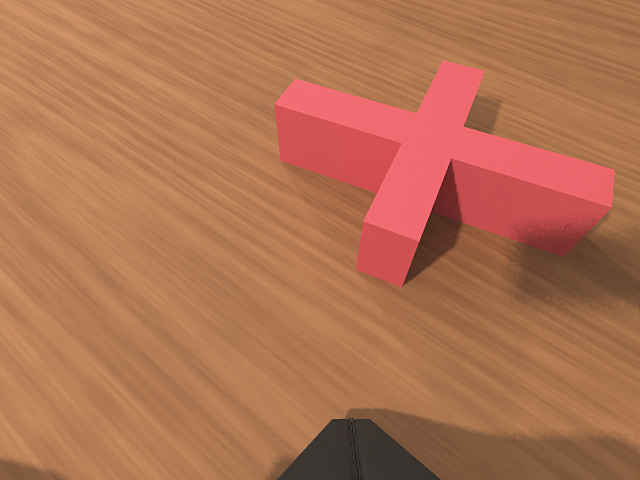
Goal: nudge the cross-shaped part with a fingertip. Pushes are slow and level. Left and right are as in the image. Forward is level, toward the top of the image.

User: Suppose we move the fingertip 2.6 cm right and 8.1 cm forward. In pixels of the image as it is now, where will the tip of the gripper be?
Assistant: (403, 220)

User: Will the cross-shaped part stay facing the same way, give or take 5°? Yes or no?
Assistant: Yes
